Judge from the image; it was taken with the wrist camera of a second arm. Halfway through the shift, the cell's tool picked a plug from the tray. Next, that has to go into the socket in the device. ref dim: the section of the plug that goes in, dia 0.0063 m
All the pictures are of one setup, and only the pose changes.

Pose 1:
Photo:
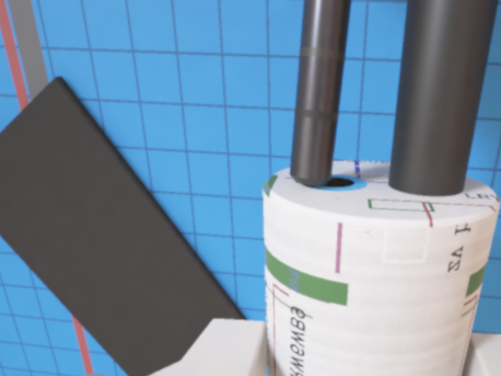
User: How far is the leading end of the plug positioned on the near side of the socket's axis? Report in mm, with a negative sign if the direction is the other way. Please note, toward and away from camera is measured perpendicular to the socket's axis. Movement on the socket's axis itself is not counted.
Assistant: 3
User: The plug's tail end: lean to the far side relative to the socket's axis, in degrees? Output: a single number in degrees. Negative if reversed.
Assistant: 8
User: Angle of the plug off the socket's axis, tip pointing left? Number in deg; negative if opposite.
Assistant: 4

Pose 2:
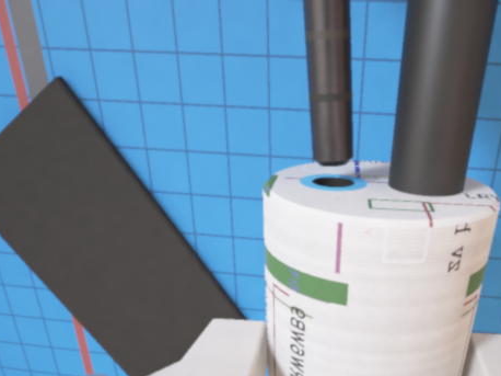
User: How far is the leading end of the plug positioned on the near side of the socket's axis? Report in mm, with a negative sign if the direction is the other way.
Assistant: 0
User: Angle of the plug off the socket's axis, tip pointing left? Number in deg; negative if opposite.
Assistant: -5

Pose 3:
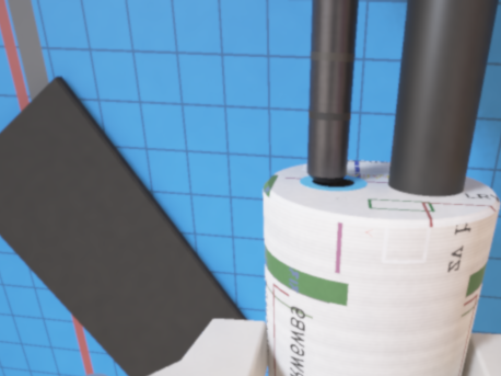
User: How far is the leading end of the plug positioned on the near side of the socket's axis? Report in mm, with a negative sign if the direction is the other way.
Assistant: -1
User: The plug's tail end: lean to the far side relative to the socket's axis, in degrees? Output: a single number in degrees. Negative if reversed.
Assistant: 1
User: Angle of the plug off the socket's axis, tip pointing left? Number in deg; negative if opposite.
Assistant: 1

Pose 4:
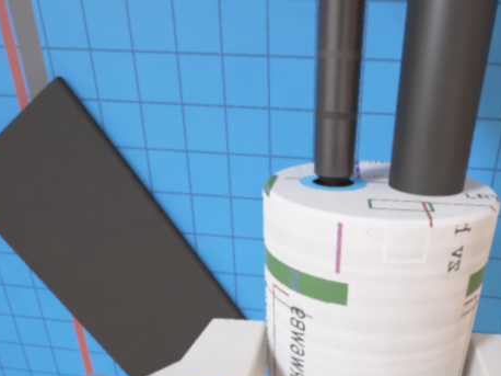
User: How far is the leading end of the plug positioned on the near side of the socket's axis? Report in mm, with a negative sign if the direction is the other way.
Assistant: 0
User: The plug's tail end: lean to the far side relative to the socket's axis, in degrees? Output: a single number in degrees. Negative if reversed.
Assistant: 0
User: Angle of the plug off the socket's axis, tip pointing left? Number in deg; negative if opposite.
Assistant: 0

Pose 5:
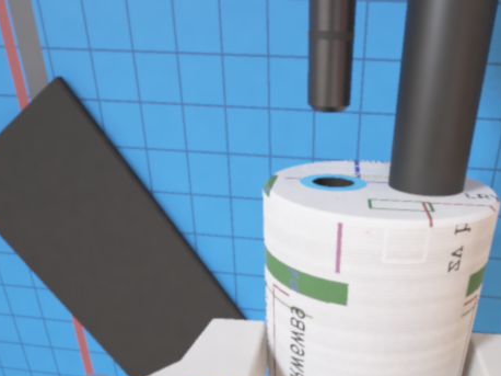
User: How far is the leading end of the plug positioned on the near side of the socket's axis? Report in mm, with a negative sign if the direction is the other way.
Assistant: 0
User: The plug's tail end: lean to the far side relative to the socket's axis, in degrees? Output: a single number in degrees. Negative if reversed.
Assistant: -2
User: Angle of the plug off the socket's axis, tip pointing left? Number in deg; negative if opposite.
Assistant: 0

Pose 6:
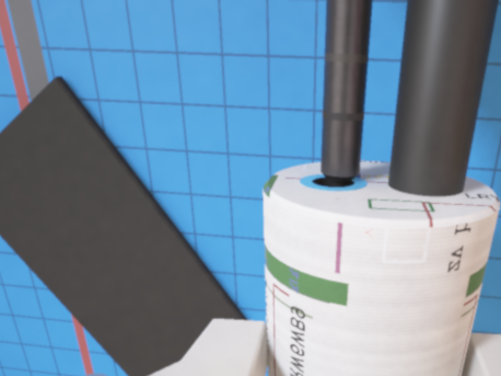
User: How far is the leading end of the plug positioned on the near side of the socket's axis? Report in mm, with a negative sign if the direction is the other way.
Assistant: -2
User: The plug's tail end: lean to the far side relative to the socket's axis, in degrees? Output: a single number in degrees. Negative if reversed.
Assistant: 0
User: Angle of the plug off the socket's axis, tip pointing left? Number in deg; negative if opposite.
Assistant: 0
